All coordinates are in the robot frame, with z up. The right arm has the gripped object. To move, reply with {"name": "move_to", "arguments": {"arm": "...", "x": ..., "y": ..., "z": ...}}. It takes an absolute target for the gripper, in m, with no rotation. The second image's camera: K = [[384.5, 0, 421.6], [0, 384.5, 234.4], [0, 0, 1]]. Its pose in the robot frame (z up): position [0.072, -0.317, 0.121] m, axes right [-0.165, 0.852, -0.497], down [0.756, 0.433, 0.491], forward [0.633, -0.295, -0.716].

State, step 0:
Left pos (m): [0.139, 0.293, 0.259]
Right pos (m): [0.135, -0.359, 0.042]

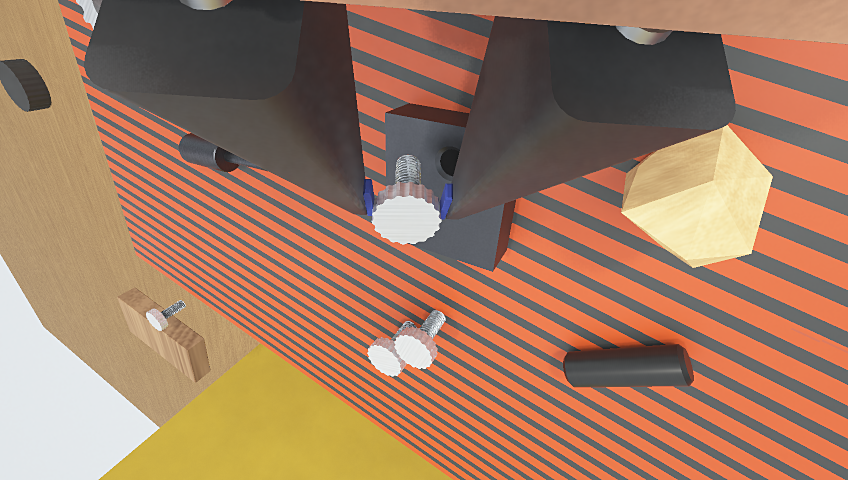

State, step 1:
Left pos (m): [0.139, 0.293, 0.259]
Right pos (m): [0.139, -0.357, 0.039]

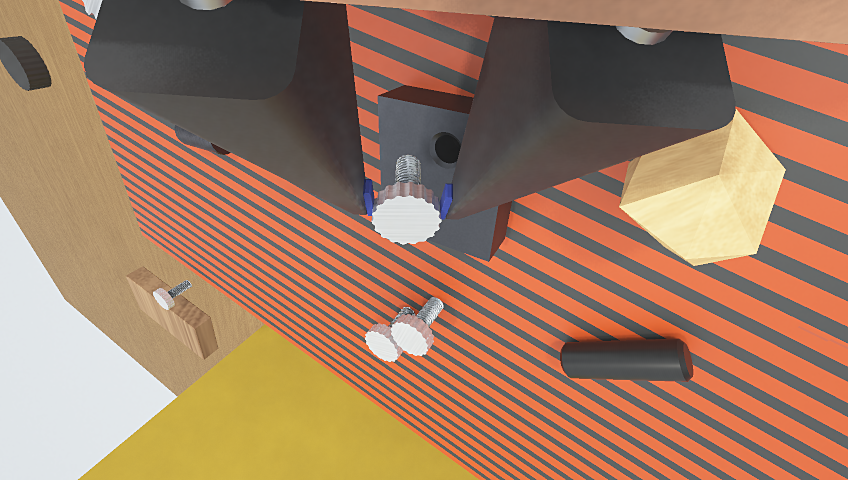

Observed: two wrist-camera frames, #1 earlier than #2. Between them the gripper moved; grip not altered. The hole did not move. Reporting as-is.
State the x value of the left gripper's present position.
0.139 m
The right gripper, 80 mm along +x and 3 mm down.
{"name": "move_to", "arguments": {"arm": "right", "x": 0.219, "y": -0.357, "z": 0.036}}
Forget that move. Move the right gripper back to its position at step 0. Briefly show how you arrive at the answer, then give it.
Now at [0.139, -0.357, 0.039]
Move by [-0.004, -0.002, 0.003]
x: 0.139 - 0.004 = 0.135
y: -0.357 - 0.002 = -0.359
z: 0.039 + 0.003 = 0.042
Answer: {"name": "move_to", "arguments": {"arm": "right", "x": 0.135, "y": -0.359, "z": 0.042}}
